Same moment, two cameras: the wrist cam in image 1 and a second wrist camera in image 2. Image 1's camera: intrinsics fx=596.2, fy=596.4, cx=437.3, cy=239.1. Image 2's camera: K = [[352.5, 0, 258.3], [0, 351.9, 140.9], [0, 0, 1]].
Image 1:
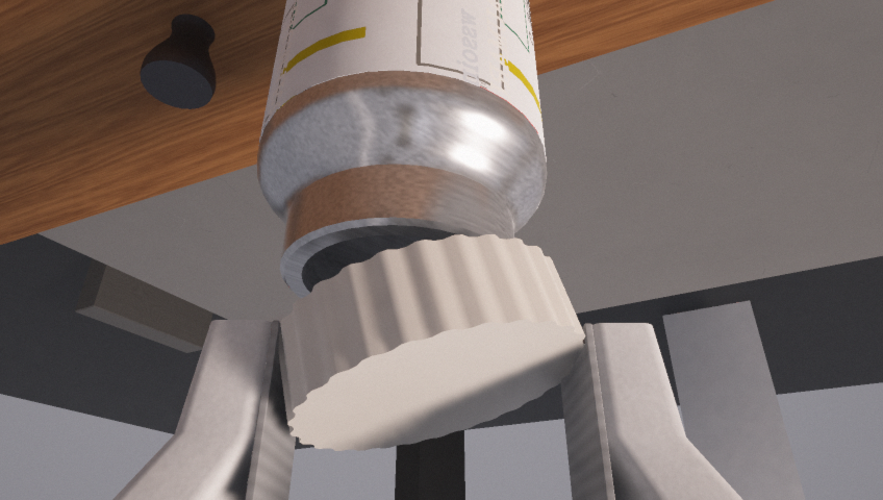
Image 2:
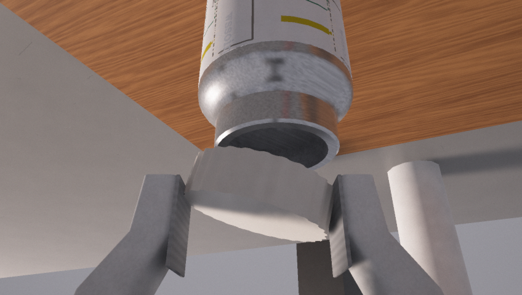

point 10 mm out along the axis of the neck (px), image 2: (277, 180)
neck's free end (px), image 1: (399, 283)
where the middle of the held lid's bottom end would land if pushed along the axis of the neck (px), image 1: (422, 275)
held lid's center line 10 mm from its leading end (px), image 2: (256, 207)
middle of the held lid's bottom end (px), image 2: (264, 179)
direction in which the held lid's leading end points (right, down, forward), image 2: [0.27, -0.87, 0.41]
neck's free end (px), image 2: (276, 153)

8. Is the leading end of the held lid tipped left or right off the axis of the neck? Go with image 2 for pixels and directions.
right

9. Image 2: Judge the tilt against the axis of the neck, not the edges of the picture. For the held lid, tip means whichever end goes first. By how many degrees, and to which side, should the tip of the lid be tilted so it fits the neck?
15.5° to the left
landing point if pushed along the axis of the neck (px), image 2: (264, 157)

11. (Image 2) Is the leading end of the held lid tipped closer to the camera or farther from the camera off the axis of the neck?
closer

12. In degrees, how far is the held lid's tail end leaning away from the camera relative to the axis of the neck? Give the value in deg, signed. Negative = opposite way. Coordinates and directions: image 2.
3.0
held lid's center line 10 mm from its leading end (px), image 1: (437, 372)

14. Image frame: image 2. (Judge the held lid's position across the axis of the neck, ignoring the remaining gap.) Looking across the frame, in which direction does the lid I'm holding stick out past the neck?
To the left.

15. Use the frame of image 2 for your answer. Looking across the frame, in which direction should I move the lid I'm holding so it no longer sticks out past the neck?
To the right.
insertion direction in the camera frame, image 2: [0.00, -0.88, 0.48]
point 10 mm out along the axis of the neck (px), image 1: (397, 335)

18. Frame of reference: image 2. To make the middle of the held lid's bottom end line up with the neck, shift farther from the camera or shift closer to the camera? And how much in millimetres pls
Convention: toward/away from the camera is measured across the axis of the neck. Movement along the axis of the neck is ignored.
3.2 mm closer

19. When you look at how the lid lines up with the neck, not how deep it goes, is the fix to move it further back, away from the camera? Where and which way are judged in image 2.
No
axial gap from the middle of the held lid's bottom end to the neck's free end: 8.1 mm
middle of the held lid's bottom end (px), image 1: (421, 318)

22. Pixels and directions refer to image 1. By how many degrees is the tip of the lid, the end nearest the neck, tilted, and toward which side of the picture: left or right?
15.2° to the left

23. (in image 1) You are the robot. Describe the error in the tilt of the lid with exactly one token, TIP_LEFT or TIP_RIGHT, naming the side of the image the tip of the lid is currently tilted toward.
TIP_LEFT

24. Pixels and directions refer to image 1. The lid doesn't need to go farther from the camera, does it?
Yes, it does.

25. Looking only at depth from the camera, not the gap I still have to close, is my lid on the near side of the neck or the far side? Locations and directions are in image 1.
It's on the near side.
